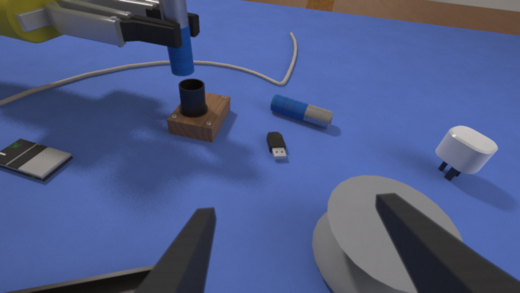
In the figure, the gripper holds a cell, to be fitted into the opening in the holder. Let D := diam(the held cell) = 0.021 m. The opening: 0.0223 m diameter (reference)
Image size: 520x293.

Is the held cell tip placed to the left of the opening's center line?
Yes

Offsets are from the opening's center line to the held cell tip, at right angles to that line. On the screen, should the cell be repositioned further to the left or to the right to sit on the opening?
It should be repositioned further to the right.

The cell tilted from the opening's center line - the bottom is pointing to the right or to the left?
Right

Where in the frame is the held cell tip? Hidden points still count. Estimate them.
(183, 71)

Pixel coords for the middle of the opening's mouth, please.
(191, 84)

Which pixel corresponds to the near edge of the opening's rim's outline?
(192, 90)

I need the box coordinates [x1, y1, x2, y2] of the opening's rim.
[179, 79, 203, 90]

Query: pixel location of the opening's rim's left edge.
(179, 85)

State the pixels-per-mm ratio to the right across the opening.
1.0

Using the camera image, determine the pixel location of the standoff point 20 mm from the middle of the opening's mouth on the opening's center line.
(190, 65)

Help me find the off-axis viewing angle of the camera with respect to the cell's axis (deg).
64°

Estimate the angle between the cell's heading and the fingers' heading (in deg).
88°

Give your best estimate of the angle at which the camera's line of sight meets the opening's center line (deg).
61°

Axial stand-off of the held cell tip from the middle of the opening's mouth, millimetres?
14.6 mm

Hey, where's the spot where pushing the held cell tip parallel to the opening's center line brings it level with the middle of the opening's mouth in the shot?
(184, 85)

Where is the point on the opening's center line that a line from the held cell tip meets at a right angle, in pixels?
(190, 70)
